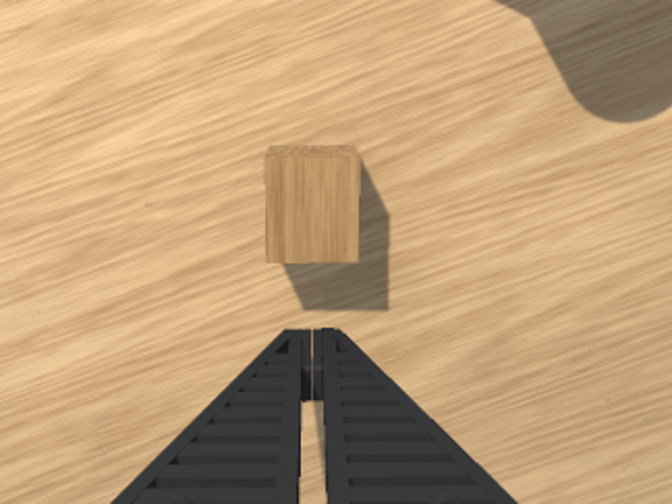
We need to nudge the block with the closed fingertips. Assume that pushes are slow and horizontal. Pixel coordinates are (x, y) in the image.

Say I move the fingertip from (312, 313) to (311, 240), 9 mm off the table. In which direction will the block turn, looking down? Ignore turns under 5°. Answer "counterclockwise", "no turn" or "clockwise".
no turn
